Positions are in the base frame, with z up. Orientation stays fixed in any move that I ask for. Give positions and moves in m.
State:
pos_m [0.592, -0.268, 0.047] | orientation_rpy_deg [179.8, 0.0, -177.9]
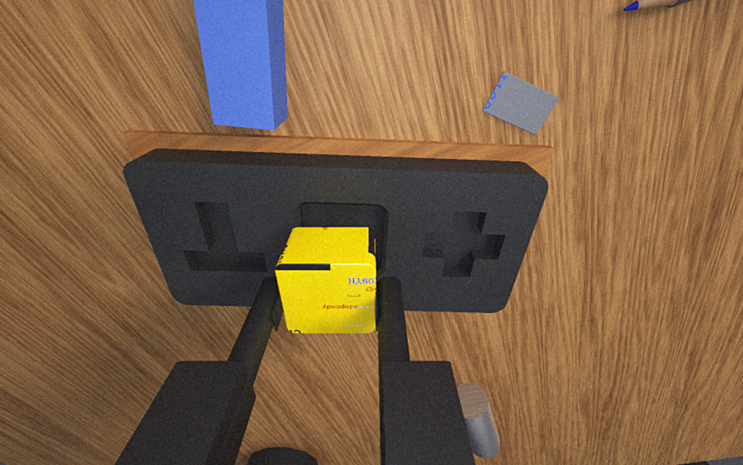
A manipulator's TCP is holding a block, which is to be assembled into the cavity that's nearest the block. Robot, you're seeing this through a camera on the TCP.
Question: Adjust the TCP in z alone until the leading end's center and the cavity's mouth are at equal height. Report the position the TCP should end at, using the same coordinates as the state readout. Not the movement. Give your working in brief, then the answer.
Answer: Now at [0.592, -0.268, 0.047]
Move by [0.000, 0.000, -0.010]
x: 0.592 + 0.000 = 0.592
y: -0.268 + 0.000 = -0.268
z: 0.047 - 0.010 = 0.037
Answer: [0.592, -0.268, 0.037]
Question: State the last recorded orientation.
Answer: [179.8, 0.0, -177.9]
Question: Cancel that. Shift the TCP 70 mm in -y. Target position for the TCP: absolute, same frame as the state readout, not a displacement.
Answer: [0.592, -0.338, 0.047]
